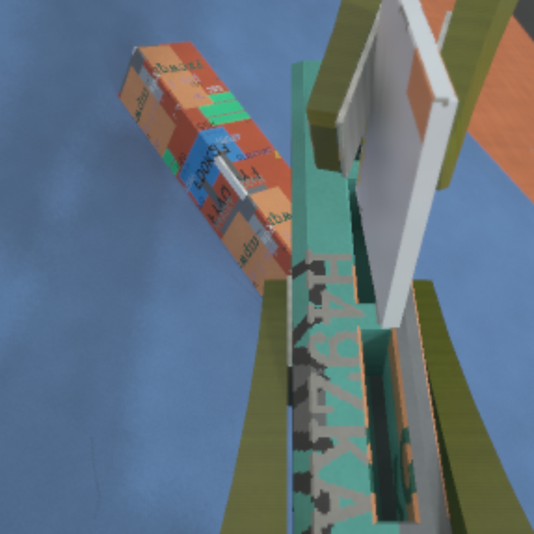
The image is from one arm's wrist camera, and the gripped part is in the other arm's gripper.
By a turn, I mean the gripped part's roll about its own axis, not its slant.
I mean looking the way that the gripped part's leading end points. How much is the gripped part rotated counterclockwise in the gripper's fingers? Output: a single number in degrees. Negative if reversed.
23
